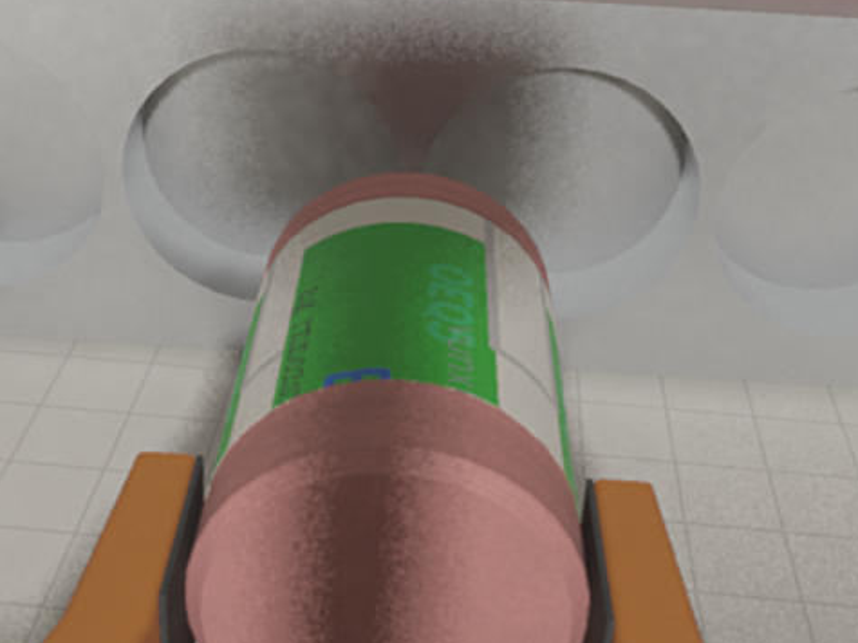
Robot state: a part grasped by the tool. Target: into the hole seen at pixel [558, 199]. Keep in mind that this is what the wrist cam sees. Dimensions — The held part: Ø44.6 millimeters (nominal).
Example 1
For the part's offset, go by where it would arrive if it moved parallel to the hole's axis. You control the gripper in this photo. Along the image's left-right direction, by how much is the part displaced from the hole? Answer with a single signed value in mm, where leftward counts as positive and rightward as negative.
+26.4 mm

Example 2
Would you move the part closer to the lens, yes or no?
No

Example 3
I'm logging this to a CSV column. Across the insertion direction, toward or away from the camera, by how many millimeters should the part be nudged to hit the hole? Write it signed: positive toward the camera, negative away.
-3.2
